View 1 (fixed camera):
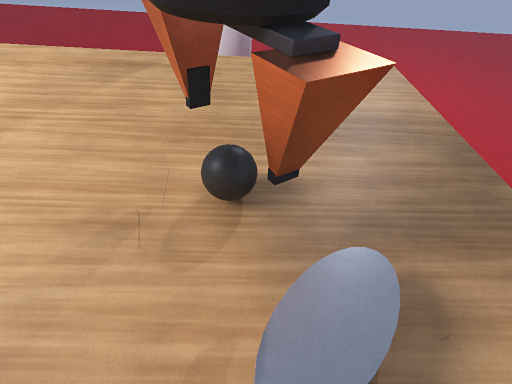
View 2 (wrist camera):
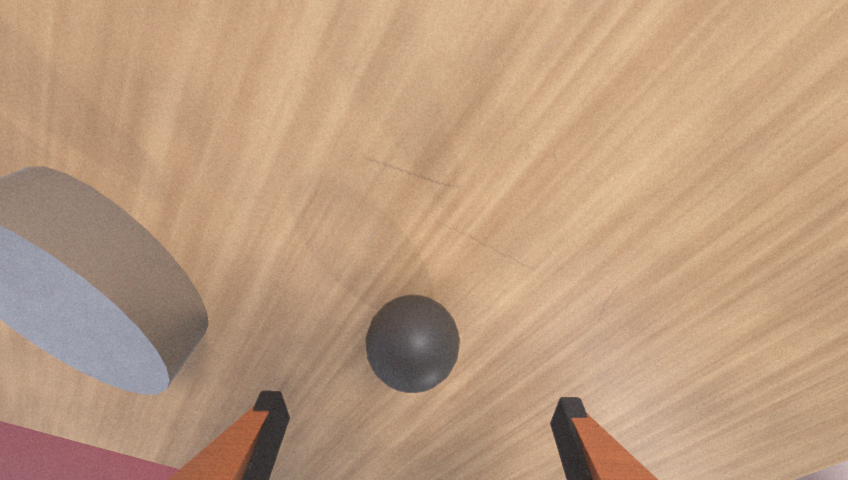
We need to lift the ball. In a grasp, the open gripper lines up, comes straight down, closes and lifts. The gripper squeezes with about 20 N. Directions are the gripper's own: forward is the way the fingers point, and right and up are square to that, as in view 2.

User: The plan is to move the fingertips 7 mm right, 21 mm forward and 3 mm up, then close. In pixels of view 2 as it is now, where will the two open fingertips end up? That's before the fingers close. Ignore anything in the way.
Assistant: [324, 347] and [558, 352]

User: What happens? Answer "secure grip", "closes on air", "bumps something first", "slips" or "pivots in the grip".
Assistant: secure grip
